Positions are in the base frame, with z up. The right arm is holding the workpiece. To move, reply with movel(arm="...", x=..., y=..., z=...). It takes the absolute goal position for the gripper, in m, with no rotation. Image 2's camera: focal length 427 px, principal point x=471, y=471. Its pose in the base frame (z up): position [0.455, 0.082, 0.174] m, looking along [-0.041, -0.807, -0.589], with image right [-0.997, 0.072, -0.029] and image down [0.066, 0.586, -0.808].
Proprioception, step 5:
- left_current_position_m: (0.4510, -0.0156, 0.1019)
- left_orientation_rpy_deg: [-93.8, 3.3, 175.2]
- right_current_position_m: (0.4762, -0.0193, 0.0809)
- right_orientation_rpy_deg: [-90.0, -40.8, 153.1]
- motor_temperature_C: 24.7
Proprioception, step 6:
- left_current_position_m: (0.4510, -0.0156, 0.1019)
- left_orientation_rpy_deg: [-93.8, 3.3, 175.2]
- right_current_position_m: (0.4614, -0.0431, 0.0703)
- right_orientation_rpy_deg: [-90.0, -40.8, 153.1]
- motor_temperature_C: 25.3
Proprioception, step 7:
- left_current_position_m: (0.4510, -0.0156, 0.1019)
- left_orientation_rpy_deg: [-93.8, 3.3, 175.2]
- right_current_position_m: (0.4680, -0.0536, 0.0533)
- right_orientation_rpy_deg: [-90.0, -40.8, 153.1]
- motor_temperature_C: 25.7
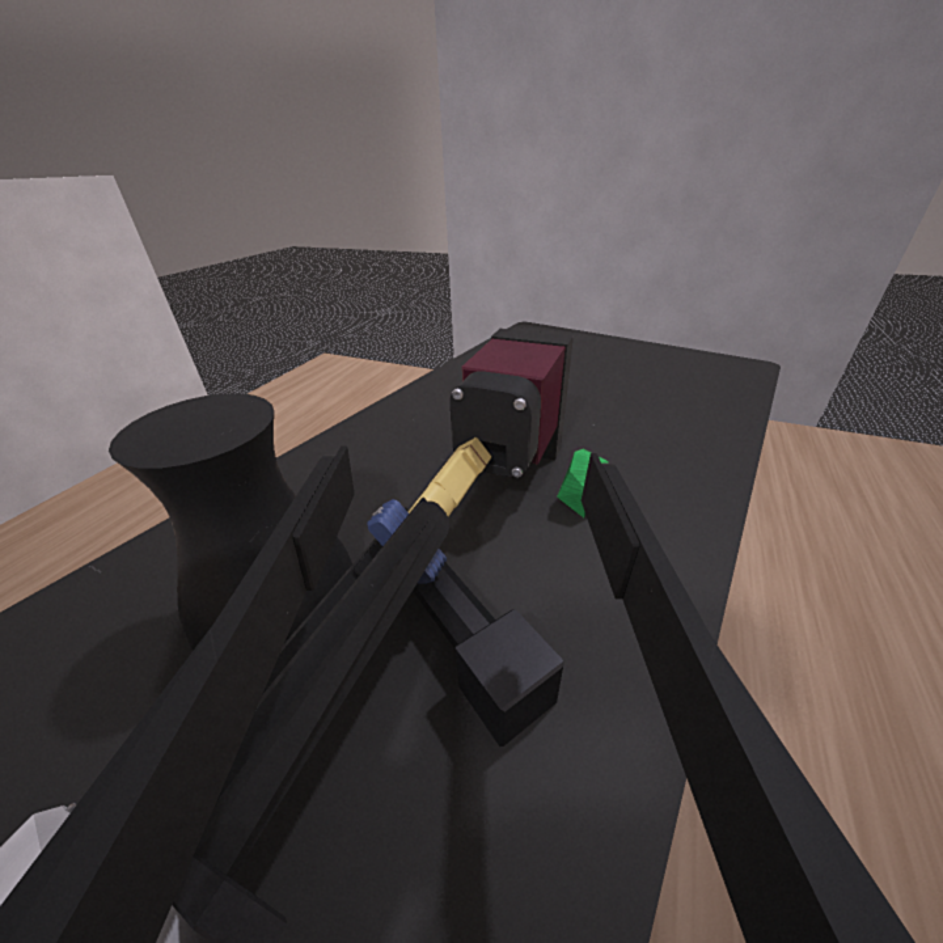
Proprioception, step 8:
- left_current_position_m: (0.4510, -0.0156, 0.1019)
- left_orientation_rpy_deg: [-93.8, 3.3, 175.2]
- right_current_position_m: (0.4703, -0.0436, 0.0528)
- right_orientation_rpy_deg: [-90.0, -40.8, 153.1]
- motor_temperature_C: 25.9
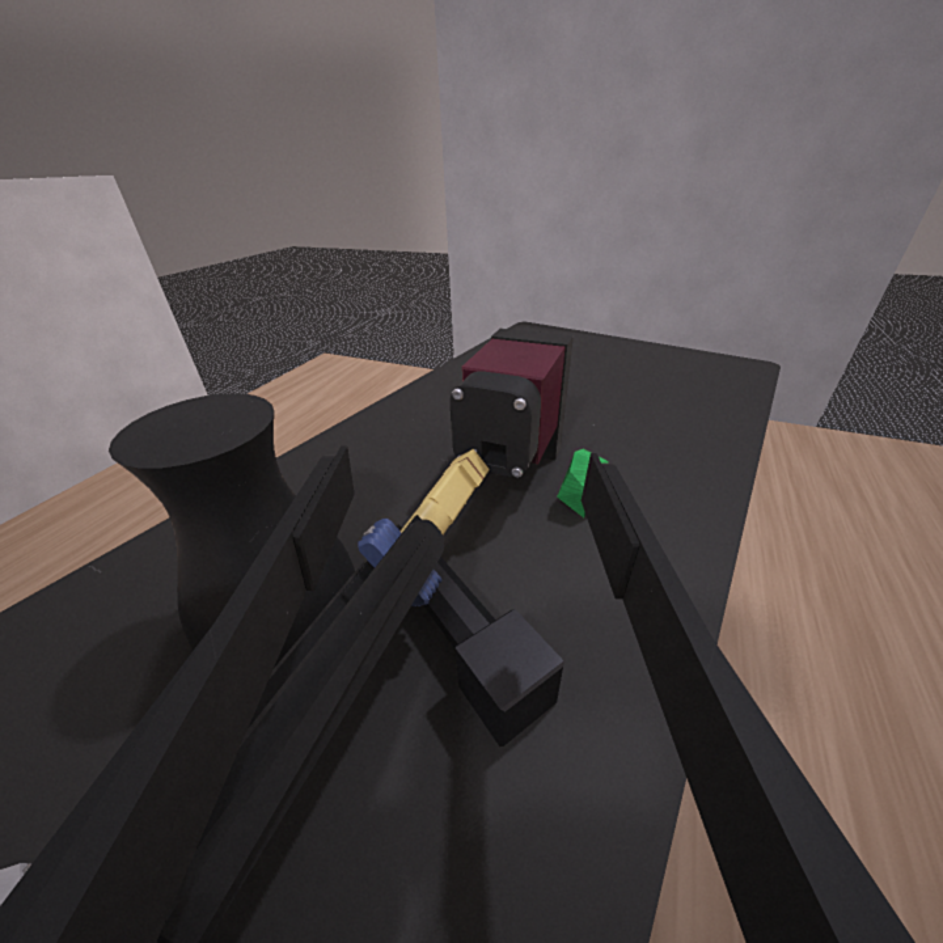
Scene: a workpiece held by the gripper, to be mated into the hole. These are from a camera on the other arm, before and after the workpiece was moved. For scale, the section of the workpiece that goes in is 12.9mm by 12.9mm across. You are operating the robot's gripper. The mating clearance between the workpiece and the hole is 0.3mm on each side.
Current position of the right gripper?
(0.4703, -0.0436, 0.0528)
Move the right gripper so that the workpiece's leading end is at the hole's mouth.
movel(arm="right", x=0.4590, y=-0.0512, z=0.0522)
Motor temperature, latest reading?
25.9 C
